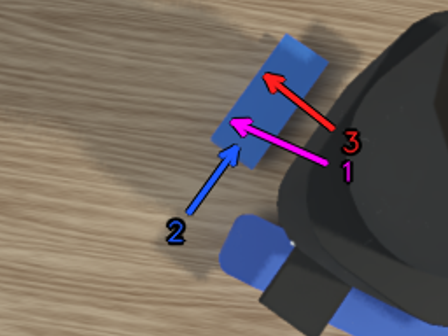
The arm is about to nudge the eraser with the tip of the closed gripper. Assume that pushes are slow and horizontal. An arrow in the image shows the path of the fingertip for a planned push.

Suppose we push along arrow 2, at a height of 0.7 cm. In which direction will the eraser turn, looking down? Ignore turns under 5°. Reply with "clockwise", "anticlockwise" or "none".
none

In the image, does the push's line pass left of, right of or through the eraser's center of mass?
Through it

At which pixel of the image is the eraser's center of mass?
[268, 102]

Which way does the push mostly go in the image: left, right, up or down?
up

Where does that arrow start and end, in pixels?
From [189, 212] to [235, 148]
